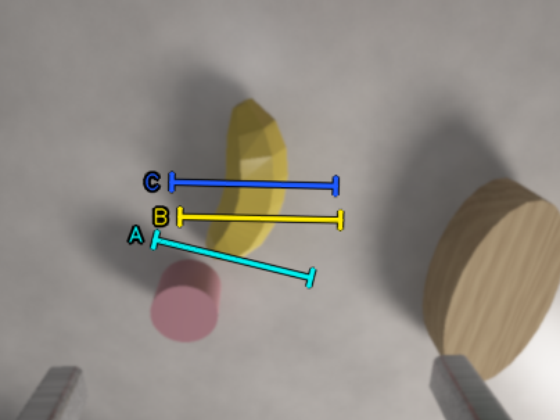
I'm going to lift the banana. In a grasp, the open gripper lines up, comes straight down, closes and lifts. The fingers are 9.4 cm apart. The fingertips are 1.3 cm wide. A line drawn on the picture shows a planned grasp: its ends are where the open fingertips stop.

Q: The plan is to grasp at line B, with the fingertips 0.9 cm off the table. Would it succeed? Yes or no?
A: Yes
